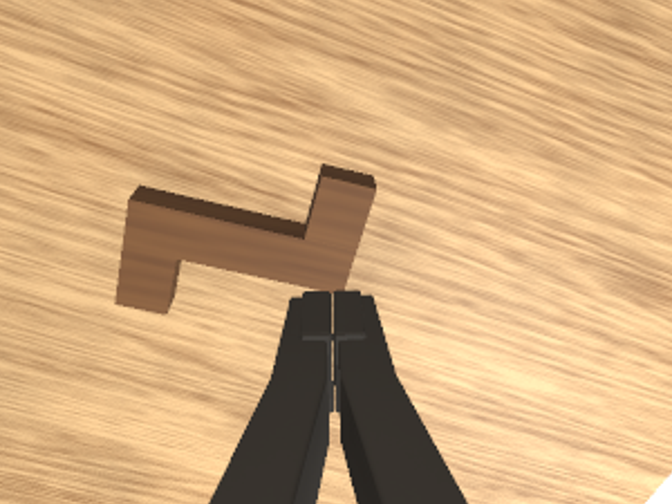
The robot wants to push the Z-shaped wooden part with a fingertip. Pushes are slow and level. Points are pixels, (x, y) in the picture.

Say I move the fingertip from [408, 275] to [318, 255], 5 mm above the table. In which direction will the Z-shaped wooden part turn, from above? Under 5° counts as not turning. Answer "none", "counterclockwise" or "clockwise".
none

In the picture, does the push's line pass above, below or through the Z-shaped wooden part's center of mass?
Through it
